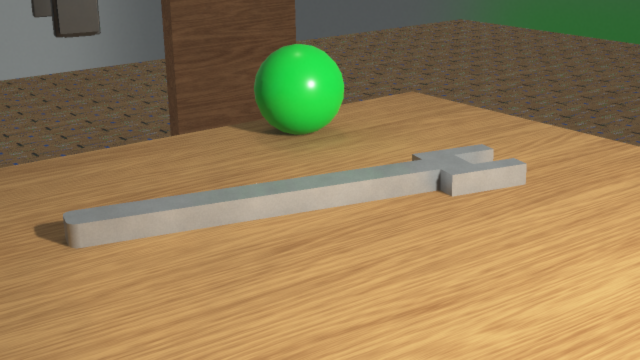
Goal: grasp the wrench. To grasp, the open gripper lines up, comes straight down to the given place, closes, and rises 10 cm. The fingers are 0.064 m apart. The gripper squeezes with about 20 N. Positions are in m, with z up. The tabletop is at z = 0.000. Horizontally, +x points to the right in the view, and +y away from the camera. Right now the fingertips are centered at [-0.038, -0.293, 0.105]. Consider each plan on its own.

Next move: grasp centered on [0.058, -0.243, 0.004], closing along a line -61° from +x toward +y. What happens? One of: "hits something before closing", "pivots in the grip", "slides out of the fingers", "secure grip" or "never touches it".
secure grip

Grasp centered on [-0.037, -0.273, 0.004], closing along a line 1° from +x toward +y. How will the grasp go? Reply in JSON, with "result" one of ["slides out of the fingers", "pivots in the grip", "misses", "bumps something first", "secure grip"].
{"result": "bumps something first"}

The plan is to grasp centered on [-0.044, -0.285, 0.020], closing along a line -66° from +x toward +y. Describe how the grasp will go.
The fingers miss it, and close on air.

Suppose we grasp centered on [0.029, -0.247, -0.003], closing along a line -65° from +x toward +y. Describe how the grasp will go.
A finger hits the table on the way in.

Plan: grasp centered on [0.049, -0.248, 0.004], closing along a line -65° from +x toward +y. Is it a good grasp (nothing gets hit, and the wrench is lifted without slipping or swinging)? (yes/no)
yes

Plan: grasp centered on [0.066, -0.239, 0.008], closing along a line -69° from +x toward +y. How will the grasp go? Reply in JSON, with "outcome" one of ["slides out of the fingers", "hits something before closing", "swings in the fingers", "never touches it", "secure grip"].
{"outcome": "secure grip"}

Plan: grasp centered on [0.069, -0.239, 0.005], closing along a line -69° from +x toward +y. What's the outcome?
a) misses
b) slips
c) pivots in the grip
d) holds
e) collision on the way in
d

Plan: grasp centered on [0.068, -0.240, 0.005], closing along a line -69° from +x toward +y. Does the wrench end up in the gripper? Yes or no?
Yes
